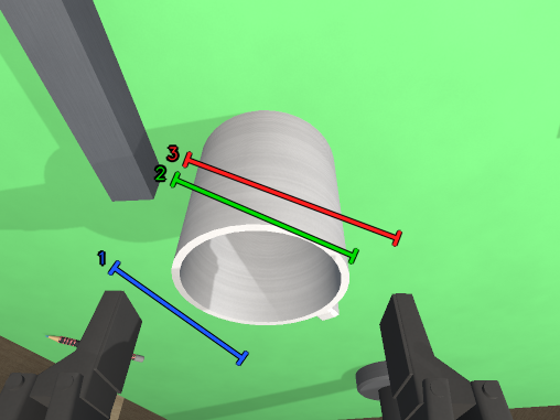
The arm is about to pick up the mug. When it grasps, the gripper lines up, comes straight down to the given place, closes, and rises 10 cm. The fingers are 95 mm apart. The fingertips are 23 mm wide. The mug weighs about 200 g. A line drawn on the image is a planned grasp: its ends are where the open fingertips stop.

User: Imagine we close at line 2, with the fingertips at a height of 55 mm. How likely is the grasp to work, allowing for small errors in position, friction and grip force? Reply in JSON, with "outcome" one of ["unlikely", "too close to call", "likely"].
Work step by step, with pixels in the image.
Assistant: Open fingertips: (175, 179) and (353, 256)
Way in: clear.
The fingers overlap it by 25 mm from their tips.
Width at the pads: 76 mm
Once gripped, the pads press on it about 10° from head-on.
Weight: about 200 g
Center of mass: (271, 217), 19 mm horizontally from the middle of where it's gripped
The pads can hold that.
Answer: {"outcome": "likely"}
